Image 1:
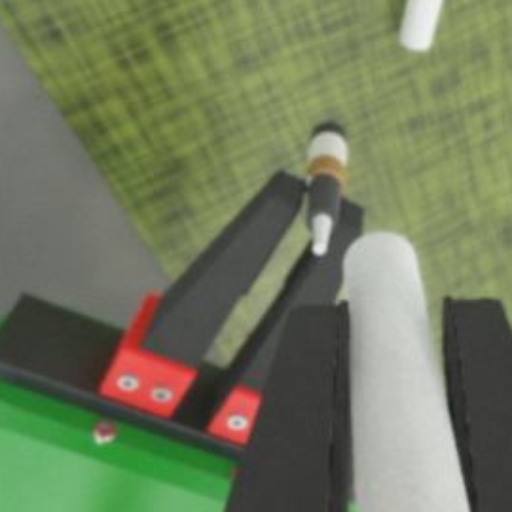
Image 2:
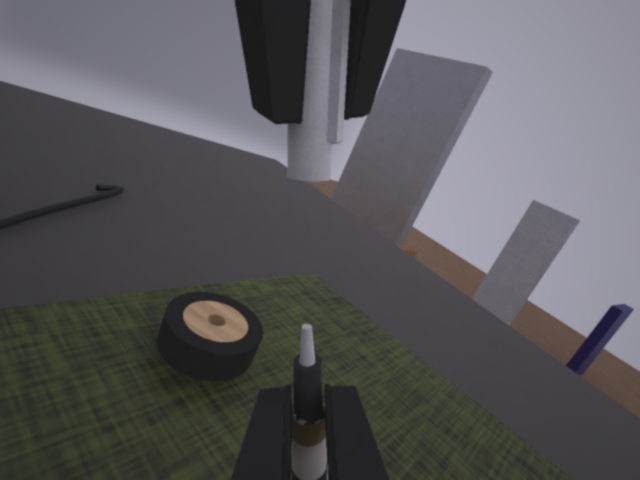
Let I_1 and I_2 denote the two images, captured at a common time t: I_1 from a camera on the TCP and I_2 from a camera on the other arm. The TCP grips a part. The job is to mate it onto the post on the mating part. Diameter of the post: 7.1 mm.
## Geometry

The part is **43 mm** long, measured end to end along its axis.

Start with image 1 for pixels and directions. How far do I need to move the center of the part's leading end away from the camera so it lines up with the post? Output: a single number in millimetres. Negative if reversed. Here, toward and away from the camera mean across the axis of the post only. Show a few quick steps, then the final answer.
Image 1: leading end at (379, 261), post at (319, 249)
Image 2: leading end at (308, 178), post at (306, 326)
Let g be the gap along the axis, d the offset away from image 1's camera, and s the offset to the right in image 1
s ≈ 9.7 mm
In image 1 it looks 1.3 mm out along the axis: 0.56 g + 0.83 d - 0.05 s = 1.3
In image 2 it looks 34.2 mm out along the axis: 0.83 g - 0.5 d + 0.25 s = 34.2
Solving: g = 28.1 mm, d = -16.8 mm
Final answer: 16.8

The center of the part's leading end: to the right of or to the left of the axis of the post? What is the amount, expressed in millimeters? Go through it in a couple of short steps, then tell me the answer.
Leading end at (379, 261), post at (319, 249)
Gap along the axis ≈ 28.1 mm
Pushed straight on, it lands at (374, 168)
Its miss has a component of 53.4 px to the right
Scale that way ≈ 5.49 px/mm
Offset = 53.4 / 5.49 = 9.7 mm
Final answer: Right, 9.7 mm

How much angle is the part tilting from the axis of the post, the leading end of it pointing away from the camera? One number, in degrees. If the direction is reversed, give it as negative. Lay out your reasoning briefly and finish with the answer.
If it were straight, the part would be seen about 35° from end-on
It's seen about 35° from end-on
Its back end leans 35 - 35 = 0°
Final answer: 0

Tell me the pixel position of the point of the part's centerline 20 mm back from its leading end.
(392, 364)

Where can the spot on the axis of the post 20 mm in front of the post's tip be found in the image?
(313, 321)

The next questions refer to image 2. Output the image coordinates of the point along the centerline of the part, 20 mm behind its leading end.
(311, 87)

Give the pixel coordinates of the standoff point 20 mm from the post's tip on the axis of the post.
(305, 240)

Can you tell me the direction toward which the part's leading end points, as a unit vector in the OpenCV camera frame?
[-0.04, 0.94, 0.34]

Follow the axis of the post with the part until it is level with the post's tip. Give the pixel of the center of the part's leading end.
(310, 284)
